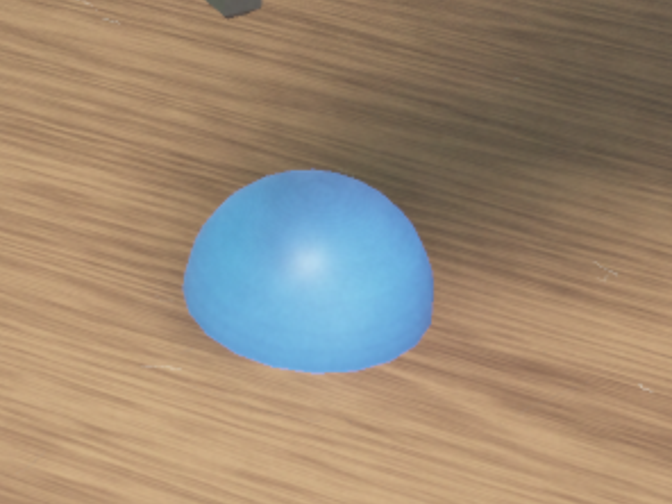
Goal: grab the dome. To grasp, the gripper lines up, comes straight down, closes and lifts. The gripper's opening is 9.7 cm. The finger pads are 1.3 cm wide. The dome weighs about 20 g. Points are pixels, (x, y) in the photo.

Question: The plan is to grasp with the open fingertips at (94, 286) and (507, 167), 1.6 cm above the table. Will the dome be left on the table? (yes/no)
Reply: yes
